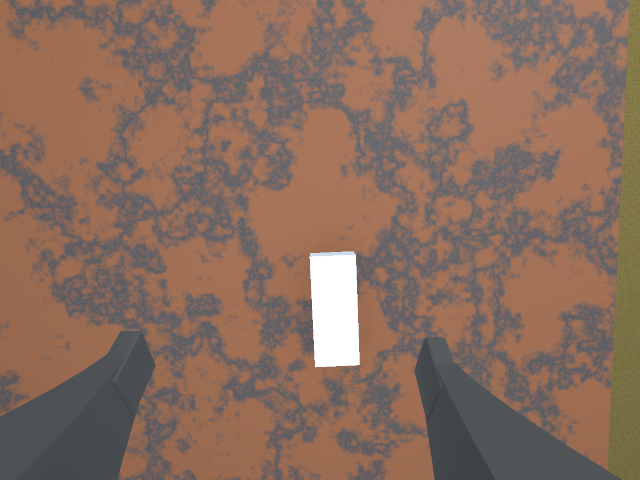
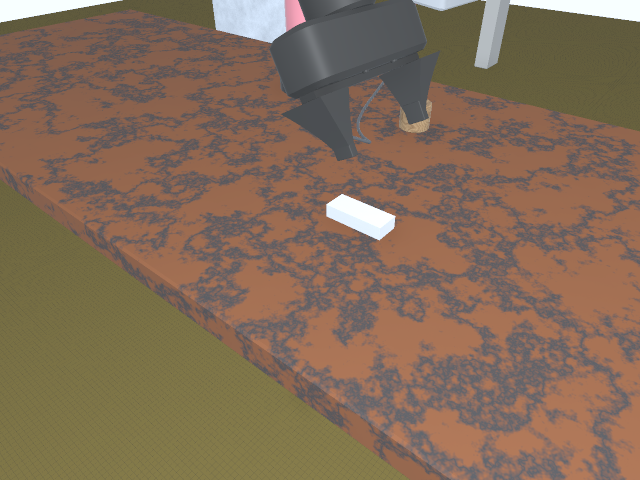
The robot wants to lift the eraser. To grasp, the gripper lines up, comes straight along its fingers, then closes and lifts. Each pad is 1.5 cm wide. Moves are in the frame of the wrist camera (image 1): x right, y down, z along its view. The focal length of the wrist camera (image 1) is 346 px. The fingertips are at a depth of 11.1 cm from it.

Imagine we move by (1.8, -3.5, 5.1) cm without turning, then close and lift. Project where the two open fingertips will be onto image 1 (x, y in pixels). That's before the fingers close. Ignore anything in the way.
(243, 240) and (426, 244)

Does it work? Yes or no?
No

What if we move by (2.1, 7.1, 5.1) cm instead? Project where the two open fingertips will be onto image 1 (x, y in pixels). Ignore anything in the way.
(248, 467) and (432, 470)

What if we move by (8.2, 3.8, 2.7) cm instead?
(390, 423) and (604, 427)

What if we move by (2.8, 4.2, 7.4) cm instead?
(271, 384) and (432, 387)

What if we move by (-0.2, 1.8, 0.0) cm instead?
(142, 405) and (411, 410)
